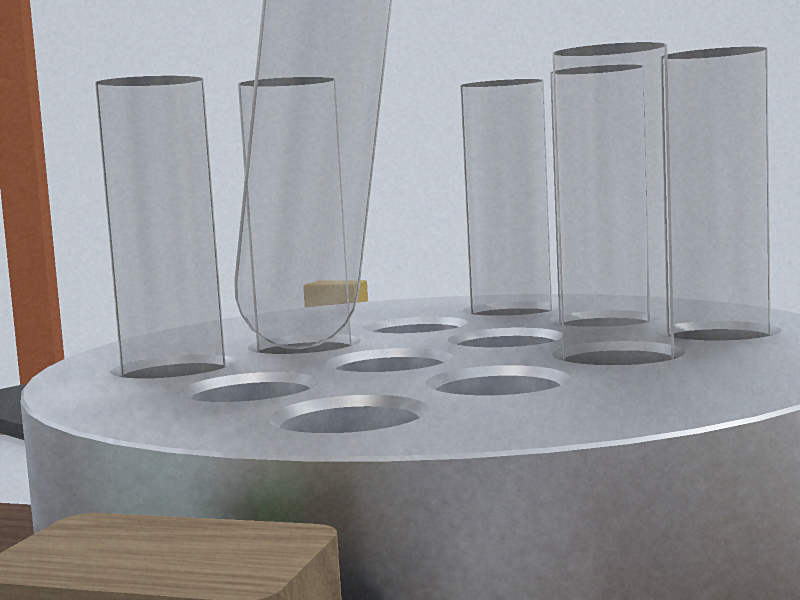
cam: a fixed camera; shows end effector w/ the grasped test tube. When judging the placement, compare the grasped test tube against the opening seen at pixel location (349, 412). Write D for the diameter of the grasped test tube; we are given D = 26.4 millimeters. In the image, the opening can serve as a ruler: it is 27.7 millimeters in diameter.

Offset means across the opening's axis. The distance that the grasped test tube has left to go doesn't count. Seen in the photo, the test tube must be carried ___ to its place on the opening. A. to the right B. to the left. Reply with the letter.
A

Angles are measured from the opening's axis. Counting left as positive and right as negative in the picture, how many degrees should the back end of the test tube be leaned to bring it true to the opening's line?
9.9°

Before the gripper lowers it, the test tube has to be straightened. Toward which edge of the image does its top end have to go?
Left

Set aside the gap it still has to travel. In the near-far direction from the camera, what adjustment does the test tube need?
Move it nearer the camera.

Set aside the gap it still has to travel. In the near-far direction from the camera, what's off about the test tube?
It's too far from the camera.

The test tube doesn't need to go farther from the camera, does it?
No, it doesn't.
